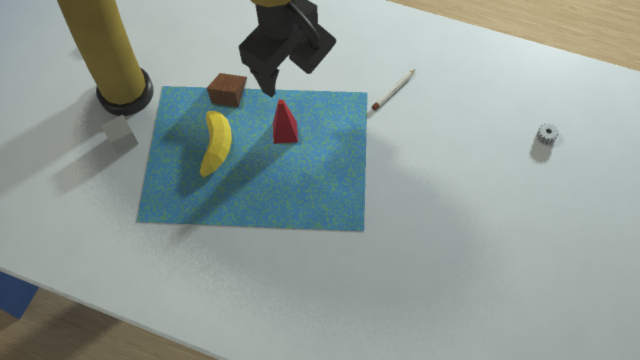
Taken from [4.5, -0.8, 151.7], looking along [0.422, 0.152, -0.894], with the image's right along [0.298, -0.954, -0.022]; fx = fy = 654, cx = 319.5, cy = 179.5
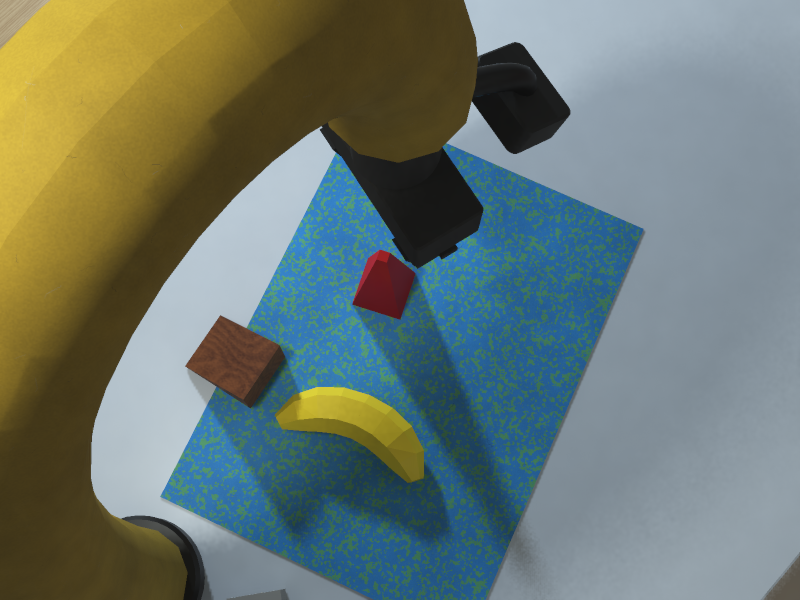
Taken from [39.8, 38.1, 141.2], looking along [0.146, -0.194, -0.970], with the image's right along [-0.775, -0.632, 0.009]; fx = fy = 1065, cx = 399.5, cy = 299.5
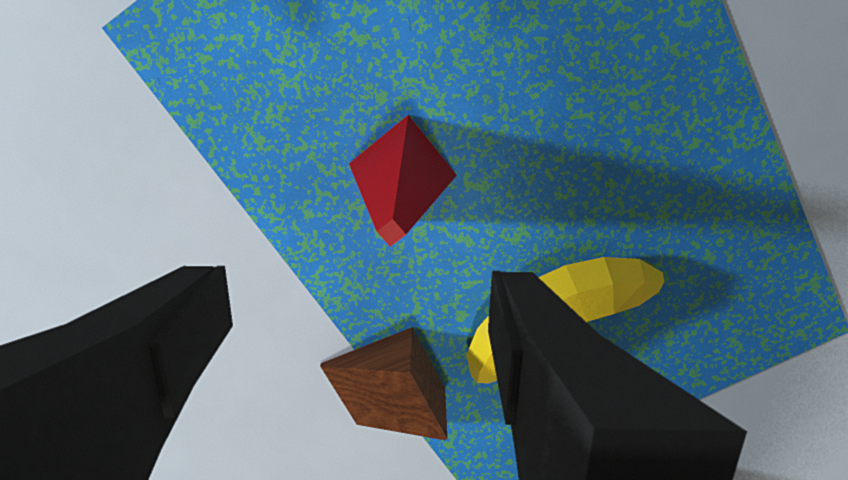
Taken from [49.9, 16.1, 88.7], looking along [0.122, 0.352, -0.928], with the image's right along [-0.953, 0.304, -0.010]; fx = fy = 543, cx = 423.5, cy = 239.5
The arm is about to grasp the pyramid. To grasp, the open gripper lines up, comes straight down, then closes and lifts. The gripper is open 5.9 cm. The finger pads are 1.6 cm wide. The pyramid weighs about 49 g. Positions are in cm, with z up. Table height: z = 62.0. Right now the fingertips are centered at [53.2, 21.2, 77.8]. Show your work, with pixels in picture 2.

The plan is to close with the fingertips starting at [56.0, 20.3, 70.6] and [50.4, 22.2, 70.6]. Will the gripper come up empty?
Open fingertips: [371, 212] and [417, 281]
Their height above the table: 8.6 cm
Way in: clear.
The fingers overlap it by 0.3 cm from their tips.
They meet a corner or a slope.
That's too steep for friction to hold.
Answer: Yes.
